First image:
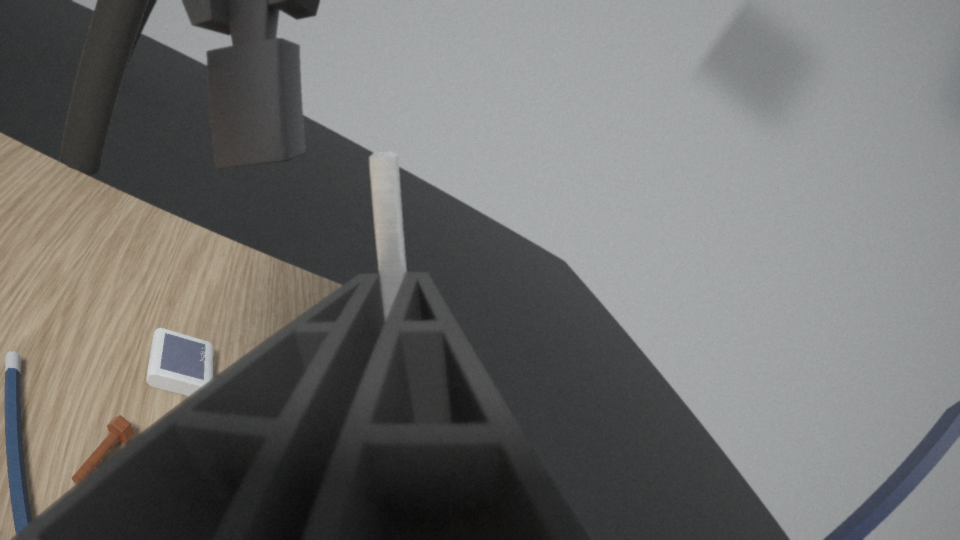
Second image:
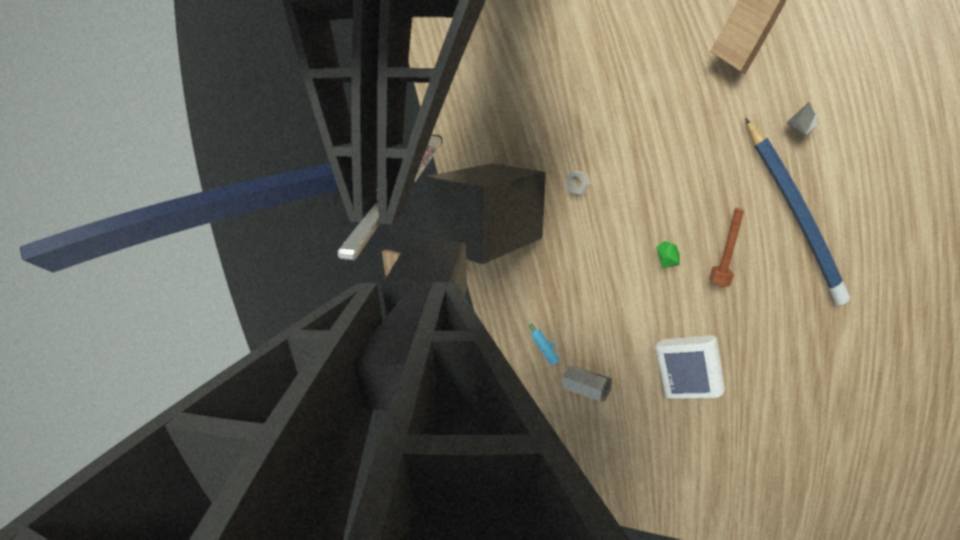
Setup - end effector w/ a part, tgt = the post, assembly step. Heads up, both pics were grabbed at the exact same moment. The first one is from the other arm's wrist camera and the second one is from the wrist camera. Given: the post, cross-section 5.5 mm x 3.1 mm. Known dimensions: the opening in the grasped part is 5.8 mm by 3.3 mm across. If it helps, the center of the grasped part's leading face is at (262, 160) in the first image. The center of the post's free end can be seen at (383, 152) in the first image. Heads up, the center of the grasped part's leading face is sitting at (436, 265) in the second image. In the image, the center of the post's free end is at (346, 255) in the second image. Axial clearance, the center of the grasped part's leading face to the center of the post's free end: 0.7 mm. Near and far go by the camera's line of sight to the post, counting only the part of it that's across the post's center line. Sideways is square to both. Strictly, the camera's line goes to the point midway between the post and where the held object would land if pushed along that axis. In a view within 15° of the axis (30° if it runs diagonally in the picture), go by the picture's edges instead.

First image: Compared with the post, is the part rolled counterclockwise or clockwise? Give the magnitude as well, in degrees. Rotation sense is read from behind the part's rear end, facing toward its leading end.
counterclockwise, 7.6 deg

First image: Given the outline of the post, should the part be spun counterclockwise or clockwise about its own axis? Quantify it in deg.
clockwise, 7.6 deg

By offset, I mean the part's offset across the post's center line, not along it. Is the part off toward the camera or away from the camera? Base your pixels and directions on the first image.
away from the camera

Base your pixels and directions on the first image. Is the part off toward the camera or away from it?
away

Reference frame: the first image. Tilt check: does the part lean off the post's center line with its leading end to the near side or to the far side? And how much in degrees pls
far side, 3.0 deg

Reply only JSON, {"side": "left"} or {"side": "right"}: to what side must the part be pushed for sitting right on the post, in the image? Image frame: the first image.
{"side": "right"}
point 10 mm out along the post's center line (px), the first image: (380, 101)
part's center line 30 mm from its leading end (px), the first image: (253, 19)
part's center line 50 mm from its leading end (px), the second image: (391, 381)
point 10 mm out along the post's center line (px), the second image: (334, 272)
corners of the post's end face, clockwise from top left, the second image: (339, 252), (352, 254), (352, 259), (339, 257)
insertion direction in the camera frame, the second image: [0.08, -0.46, 0.88]
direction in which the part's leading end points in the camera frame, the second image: [0.09, -0.42, 0.90]
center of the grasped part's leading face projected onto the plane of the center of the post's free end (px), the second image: (437, 264)
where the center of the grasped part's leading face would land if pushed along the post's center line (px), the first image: (262, 163)

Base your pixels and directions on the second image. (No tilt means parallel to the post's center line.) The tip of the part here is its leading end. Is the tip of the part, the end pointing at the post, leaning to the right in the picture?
Yes

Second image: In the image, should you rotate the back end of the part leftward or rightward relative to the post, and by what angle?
Rightward, 2.1°
